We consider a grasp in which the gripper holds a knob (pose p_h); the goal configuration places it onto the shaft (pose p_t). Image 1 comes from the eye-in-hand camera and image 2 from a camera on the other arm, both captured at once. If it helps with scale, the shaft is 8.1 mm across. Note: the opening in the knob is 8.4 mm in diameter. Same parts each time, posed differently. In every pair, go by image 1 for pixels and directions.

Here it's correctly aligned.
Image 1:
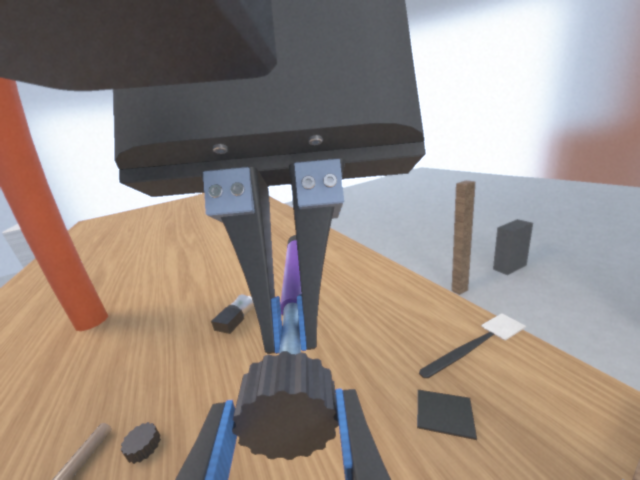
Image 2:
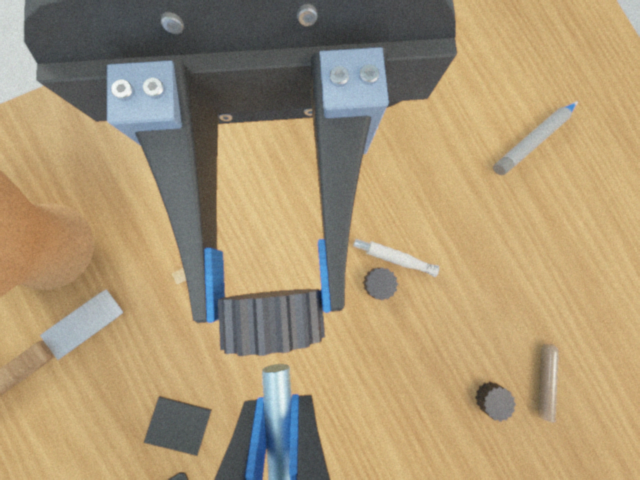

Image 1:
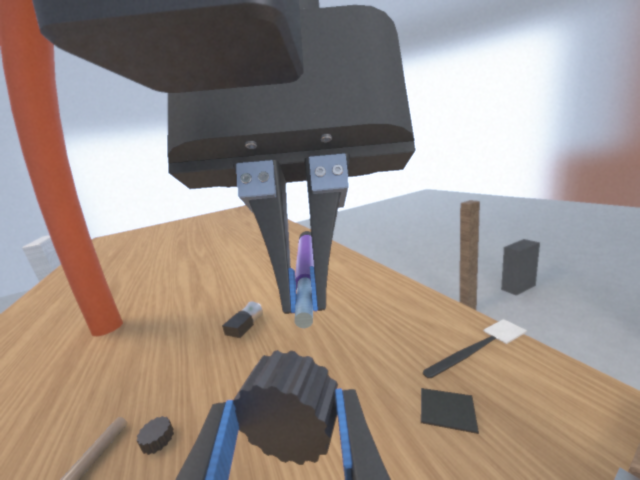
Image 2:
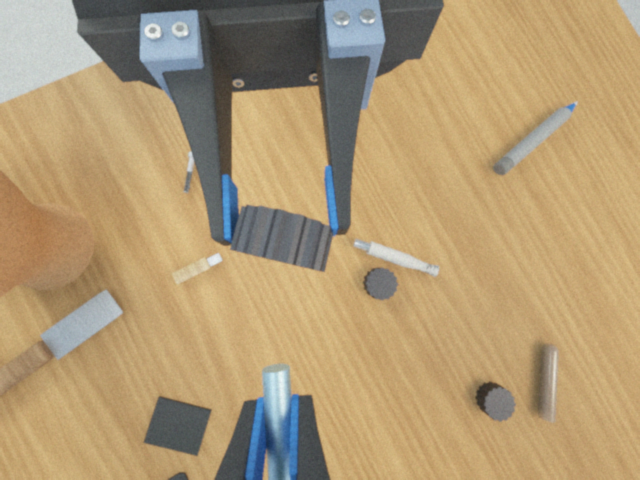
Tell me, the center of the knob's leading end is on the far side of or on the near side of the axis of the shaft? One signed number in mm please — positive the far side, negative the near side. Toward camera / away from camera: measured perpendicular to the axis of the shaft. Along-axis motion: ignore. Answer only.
4.1
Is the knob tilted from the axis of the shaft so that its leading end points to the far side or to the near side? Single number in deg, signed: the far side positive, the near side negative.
-2.7
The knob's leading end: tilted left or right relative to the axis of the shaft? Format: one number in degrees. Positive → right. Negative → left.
17.7

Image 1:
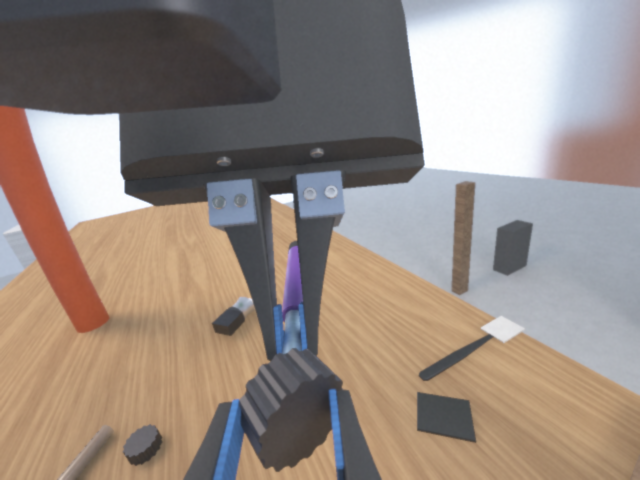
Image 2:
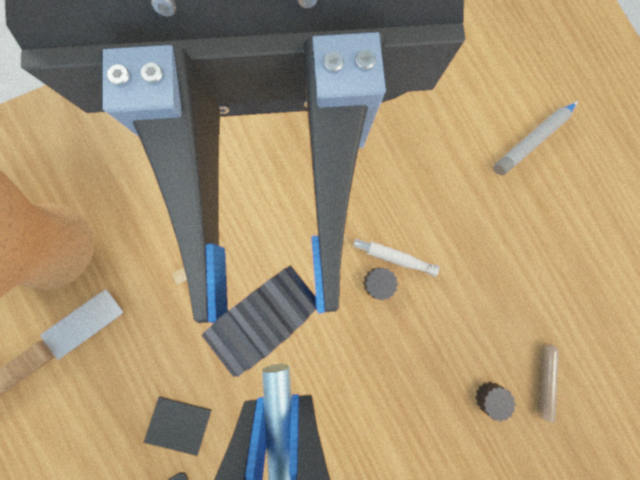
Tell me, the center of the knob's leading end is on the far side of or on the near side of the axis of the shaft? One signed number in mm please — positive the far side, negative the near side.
-3.9
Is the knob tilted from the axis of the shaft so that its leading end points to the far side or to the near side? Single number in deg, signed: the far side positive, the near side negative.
8.4
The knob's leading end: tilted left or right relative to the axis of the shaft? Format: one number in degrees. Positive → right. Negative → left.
-33.4

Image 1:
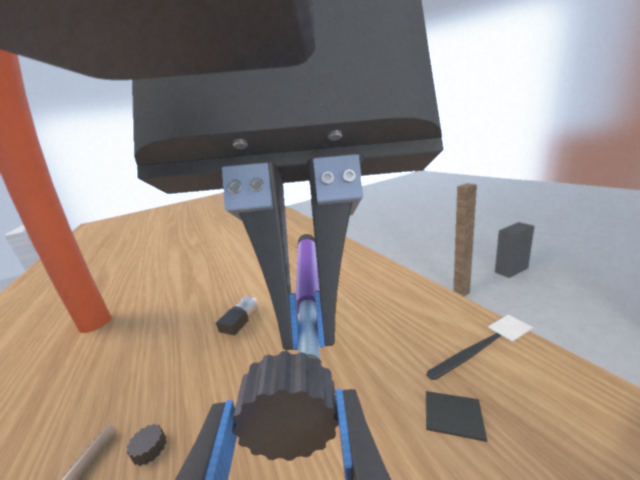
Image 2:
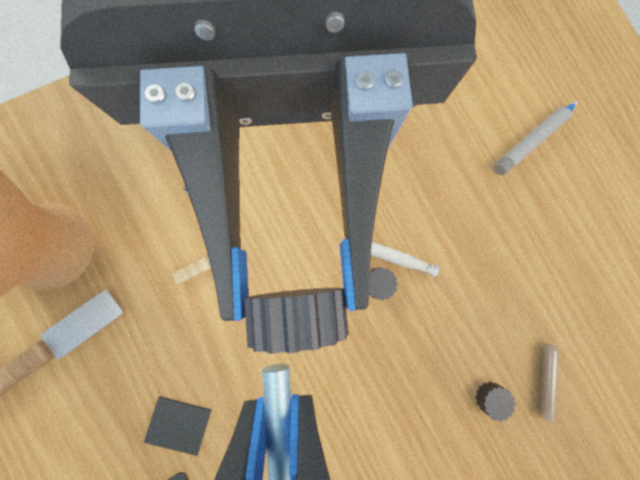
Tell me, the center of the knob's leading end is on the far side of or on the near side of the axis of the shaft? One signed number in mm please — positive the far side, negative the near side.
2.5
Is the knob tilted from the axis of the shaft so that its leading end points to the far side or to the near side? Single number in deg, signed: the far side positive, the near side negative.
0.2
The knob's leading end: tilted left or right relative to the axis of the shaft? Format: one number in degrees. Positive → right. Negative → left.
-0.4

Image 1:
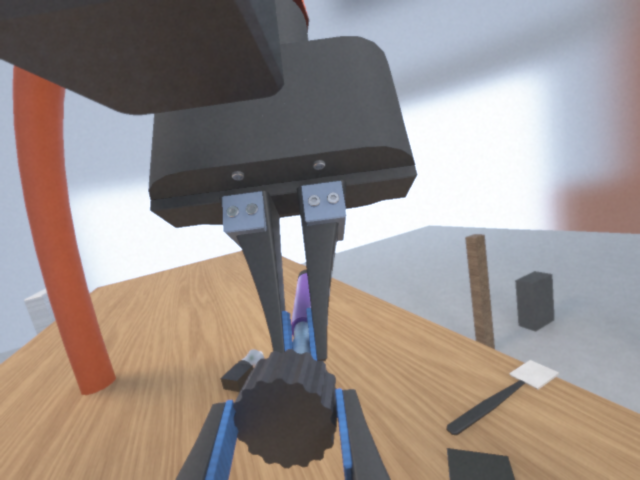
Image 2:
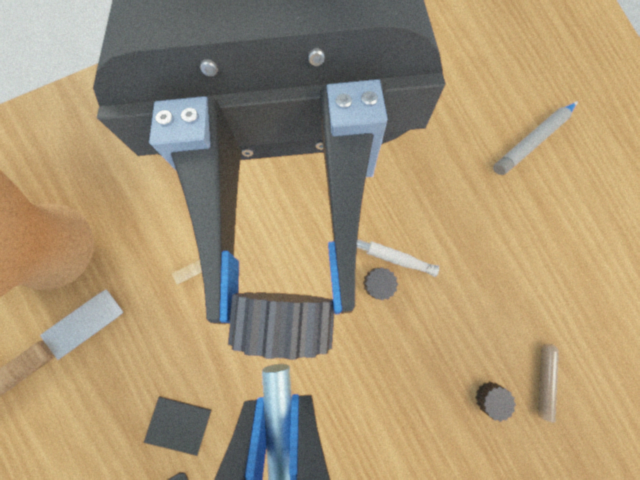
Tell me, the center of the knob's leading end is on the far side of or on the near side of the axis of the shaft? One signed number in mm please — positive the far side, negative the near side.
0.6
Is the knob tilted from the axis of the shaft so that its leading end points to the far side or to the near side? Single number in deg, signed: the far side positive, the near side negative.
-2.0
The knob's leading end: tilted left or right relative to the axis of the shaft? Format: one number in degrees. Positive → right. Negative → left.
8.5

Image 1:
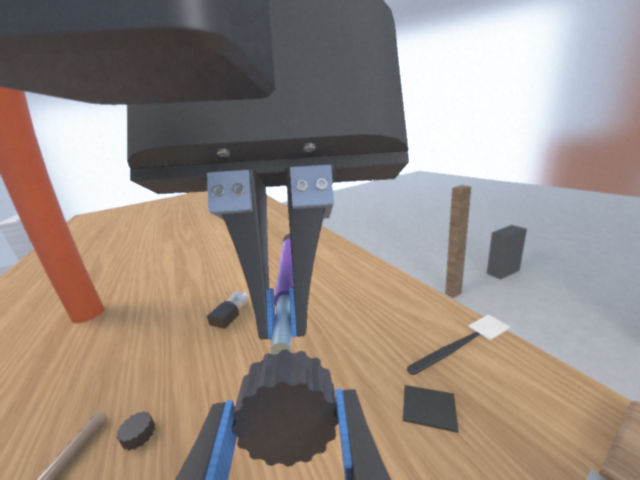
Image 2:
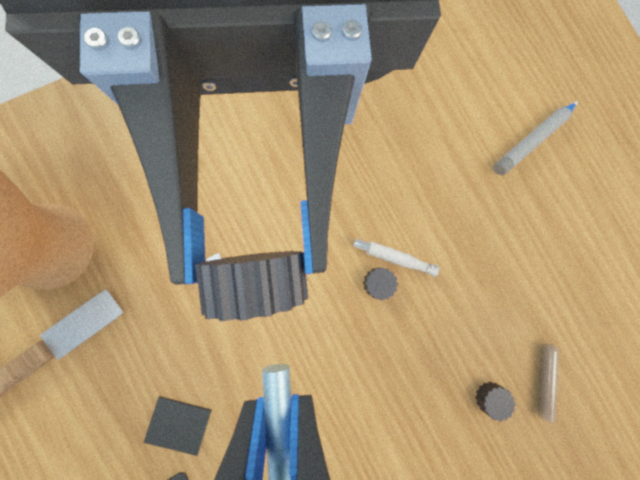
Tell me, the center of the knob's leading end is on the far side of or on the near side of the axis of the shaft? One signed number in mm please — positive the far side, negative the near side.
-2.5
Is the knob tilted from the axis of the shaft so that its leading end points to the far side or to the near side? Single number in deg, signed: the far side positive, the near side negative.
8.8
